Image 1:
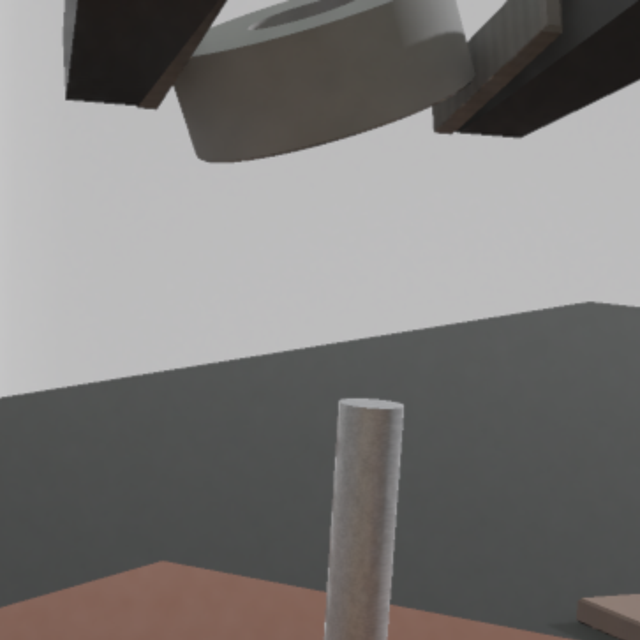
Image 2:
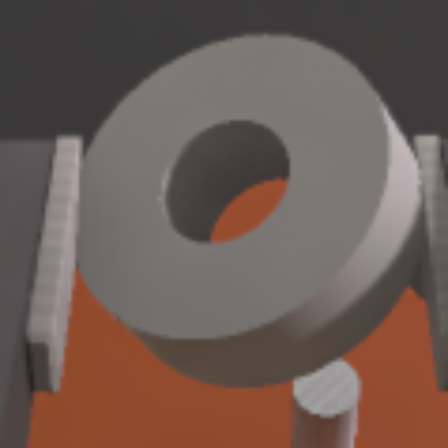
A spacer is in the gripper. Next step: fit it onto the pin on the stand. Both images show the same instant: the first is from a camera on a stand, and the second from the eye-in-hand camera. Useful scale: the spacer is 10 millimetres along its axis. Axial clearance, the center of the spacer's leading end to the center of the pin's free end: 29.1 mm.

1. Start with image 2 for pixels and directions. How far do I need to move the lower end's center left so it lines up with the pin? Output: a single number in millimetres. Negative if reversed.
-6.0

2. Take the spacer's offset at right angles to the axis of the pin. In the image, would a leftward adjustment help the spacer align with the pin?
No

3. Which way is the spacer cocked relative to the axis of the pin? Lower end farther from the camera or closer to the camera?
Farther

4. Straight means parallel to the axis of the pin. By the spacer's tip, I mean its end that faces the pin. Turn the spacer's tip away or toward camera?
toward

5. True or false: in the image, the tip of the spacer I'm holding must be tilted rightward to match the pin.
False

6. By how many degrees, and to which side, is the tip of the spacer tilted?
22° to the right
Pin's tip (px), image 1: (371, 403)
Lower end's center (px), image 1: (335, 115)
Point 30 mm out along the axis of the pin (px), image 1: (391, 111)
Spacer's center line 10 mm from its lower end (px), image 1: (306, 15)
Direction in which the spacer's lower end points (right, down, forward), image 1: [0.26, 0.87, 0.42]
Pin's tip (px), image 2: (326, 386)
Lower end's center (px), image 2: (270, 237)
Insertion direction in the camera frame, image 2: [0.00, 0.62, 0.78]
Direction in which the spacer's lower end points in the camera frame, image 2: [0.38, 0.54, 0.75]
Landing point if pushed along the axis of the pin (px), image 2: (268, 388)
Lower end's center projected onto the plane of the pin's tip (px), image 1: (318, 402)

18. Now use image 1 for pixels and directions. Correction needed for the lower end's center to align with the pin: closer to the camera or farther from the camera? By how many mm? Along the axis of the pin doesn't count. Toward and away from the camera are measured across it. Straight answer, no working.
2.1 mm farther
